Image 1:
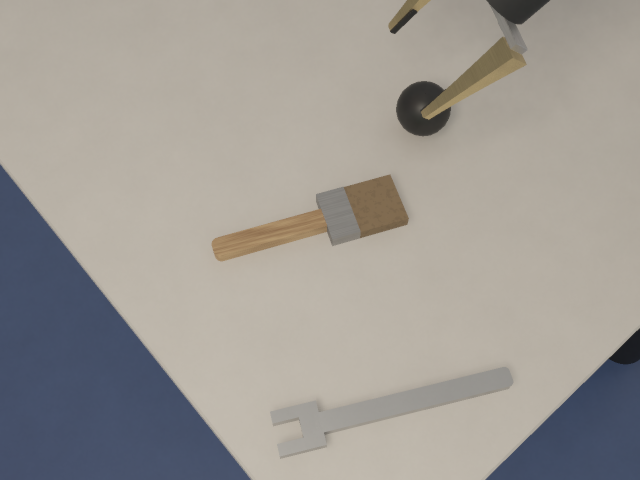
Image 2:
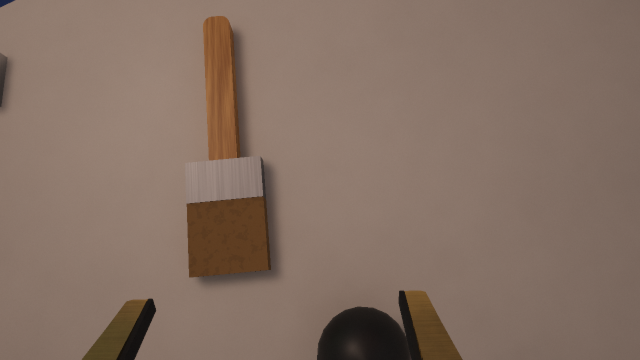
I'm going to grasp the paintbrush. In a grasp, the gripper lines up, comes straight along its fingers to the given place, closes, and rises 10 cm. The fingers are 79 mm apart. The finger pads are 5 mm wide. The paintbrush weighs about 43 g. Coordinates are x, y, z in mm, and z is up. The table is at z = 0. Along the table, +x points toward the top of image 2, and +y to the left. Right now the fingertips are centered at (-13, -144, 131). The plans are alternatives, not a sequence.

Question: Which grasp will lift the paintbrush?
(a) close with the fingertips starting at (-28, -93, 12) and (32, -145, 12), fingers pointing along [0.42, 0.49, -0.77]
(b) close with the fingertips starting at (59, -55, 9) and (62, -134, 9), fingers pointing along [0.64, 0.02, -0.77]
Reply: (b)

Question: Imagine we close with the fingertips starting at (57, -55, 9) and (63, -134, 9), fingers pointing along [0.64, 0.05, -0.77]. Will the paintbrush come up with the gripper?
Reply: Yes.

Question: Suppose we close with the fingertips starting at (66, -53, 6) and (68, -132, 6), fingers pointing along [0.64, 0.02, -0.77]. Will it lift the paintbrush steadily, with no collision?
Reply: Yes

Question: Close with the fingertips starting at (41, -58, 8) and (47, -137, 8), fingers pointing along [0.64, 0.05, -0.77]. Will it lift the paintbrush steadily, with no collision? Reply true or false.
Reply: true

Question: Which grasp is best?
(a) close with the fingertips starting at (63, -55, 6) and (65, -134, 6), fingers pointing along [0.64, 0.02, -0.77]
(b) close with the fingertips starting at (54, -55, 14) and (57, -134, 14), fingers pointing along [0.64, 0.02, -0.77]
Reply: (a)

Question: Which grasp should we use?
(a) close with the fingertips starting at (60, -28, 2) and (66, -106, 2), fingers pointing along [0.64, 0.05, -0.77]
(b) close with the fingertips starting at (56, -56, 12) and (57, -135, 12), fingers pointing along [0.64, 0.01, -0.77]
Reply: (b)

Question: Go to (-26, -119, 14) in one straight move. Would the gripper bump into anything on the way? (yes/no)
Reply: yes

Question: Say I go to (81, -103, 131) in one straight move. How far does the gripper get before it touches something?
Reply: All the way
